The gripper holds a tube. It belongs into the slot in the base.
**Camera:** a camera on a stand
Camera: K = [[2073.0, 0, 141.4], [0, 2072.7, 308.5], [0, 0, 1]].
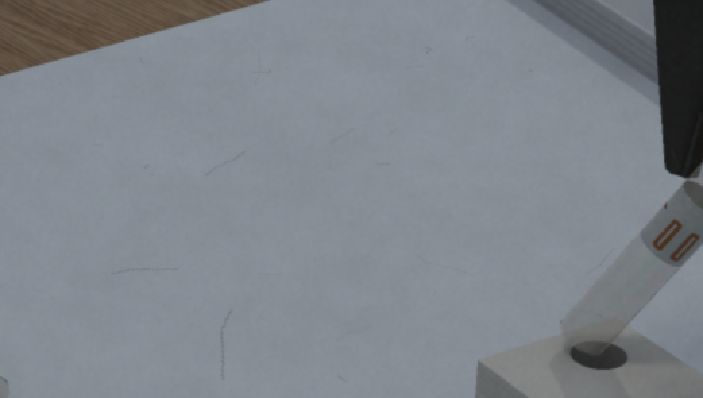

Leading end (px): (579, 338)
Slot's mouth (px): (598, 355)
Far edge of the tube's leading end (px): (580, 327)
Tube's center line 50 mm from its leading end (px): (694, 212)
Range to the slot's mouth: 59.3 cm
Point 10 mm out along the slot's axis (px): (602, 324)
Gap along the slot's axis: 0.0036 m
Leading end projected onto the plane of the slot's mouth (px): (578, 349)
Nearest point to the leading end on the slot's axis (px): (600, 344)
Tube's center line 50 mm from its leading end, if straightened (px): (596, 177)

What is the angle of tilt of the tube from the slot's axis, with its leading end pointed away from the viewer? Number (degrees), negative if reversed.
0.0

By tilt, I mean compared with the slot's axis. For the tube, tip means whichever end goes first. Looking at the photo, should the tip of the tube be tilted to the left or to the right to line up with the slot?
To the right.

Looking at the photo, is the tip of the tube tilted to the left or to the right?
To the left.
